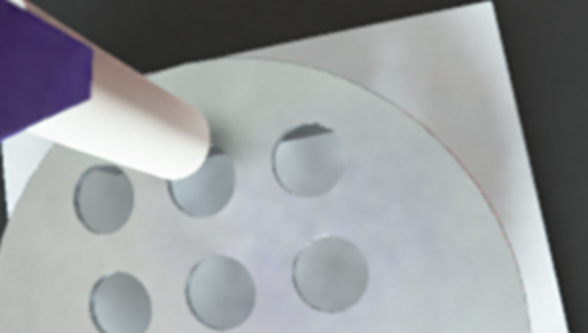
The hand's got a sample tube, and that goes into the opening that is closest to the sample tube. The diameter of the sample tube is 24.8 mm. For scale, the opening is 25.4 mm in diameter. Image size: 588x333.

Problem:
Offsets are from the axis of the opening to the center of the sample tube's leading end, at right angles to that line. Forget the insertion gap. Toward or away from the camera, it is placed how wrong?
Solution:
Too far away from the camera
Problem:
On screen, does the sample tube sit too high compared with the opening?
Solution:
Yes
